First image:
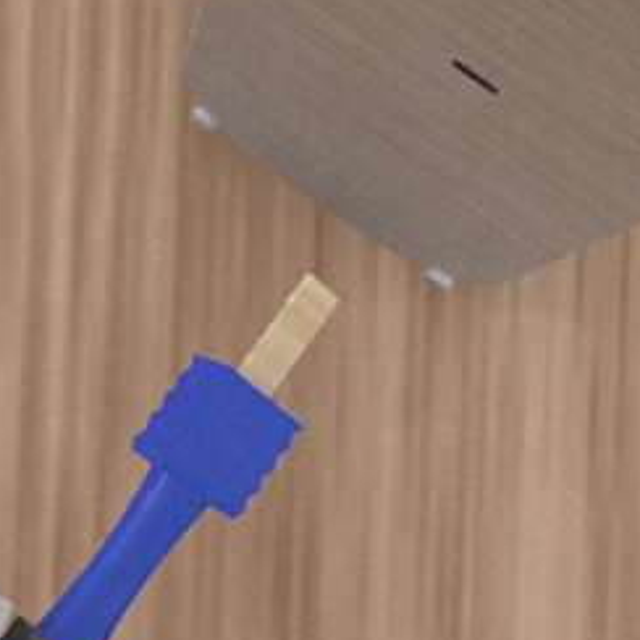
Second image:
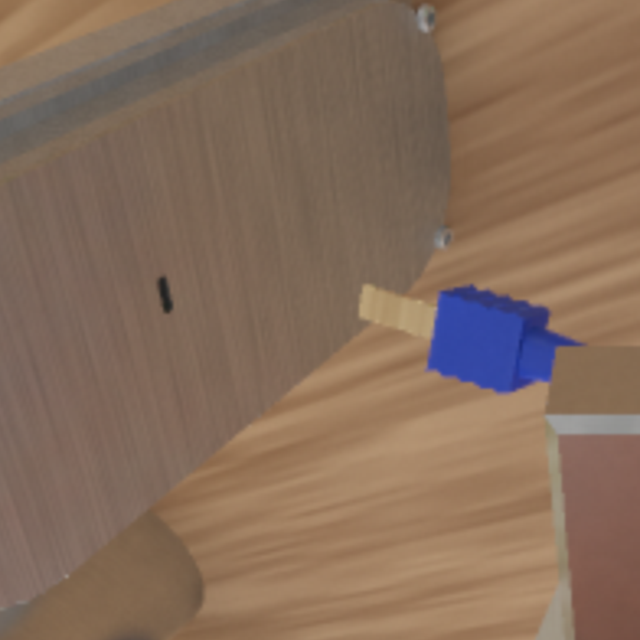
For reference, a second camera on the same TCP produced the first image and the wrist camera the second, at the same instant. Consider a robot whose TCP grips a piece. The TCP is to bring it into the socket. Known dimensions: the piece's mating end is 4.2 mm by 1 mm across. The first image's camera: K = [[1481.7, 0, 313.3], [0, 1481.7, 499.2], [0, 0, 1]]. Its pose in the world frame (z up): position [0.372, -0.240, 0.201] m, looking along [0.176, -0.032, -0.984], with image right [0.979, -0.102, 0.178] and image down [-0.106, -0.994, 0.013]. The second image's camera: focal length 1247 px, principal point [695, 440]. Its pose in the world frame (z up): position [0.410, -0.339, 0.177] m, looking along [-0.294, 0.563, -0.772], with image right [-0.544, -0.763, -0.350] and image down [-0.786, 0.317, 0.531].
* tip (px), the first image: [323, 287]
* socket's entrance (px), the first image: [474, 77]
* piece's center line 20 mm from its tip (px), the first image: [202, 454]
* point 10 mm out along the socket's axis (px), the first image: [417, 167]
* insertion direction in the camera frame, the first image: [0.53, -0.85, 0.08]
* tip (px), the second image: [362, 300]
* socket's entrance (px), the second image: [165, 294]
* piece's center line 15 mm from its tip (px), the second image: [468, 332]
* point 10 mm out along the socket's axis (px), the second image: [233, 311]
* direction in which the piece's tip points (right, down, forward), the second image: [-0.93, -0.29, 0.23]
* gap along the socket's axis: 21.8 mm
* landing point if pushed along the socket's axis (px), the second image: [217, 265]
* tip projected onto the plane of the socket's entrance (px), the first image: [441, 100]
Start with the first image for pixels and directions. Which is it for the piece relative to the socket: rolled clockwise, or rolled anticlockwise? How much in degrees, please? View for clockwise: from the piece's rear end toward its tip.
21° clockwise
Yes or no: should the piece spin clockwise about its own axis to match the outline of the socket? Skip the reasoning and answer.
no
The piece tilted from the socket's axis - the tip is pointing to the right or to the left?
right
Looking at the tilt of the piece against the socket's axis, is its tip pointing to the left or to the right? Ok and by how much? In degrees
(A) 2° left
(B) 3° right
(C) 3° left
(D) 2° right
B
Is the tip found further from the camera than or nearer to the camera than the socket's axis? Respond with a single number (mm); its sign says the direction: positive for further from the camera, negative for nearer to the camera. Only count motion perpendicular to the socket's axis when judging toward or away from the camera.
+9.7
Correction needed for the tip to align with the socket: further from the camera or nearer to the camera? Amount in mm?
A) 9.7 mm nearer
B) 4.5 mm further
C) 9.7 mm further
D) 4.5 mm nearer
A
